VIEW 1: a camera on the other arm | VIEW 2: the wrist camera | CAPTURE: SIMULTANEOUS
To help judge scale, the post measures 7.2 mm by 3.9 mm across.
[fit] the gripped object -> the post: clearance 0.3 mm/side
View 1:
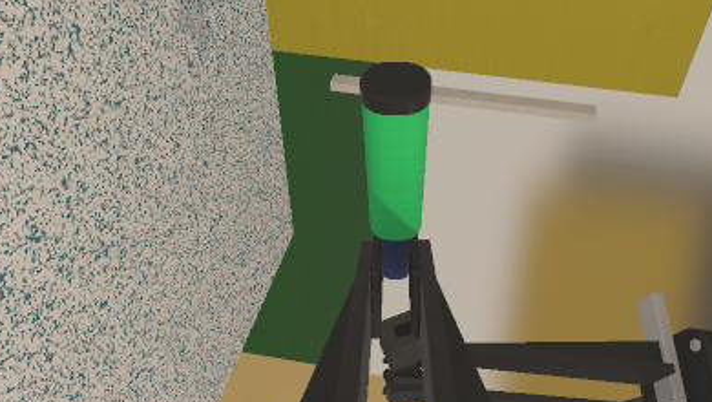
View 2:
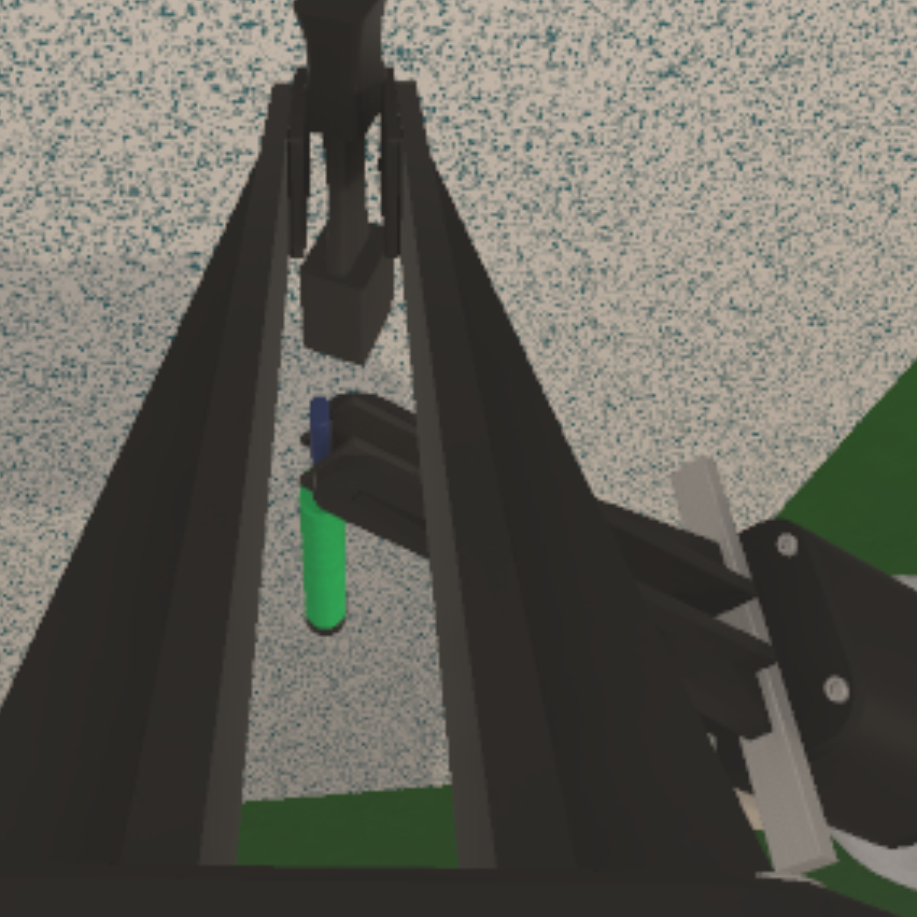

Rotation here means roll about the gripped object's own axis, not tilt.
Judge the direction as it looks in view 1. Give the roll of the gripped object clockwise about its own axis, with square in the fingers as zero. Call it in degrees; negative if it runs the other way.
-22

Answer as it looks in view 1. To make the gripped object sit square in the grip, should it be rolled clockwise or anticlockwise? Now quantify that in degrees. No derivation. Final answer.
22 degrees clockwise

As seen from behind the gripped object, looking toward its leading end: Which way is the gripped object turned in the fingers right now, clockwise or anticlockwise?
clockwise
